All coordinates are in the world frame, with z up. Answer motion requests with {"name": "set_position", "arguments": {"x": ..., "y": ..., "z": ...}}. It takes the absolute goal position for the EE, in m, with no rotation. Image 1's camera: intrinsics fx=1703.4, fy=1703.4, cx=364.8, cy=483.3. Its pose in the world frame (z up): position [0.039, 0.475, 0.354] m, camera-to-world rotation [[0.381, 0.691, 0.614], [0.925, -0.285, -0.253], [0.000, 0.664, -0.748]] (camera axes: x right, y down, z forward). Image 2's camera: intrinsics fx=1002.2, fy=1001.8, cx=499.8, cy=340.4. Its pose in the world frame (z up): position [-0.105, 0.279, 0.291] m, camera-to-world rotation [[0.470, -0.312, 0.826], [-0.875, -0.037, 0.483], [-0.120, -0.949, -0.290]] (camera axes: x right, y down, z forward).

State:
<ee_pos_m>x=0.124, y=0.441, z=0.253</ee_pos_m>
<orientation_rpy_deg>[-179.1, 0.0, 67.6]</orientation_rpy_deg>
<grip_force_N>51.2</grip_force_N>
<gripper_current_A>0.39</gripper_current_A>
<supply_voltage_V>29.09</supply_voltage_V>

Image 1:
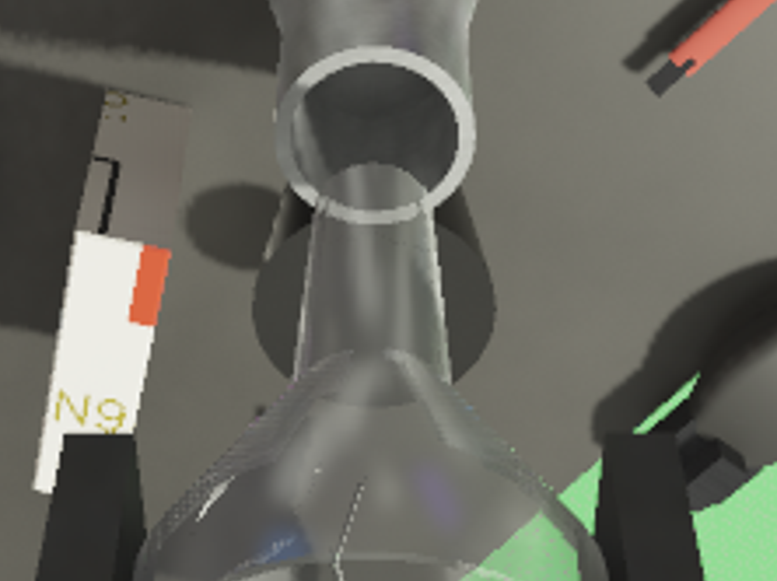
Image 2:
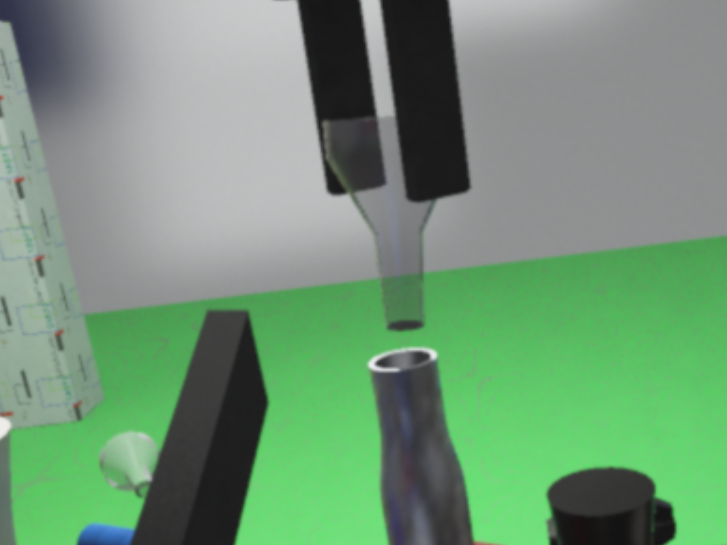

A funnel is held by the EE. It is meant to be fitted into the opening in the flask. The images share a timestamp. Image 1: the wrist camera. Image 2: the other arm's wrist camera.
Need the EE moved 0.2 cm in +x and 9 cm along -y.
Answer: {"name": "set_position", "arguments": {"x": 0.126, "y": 0.351, "z": 0.253}}
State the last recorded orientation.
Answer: [-179.1, 0.0, 67.6]
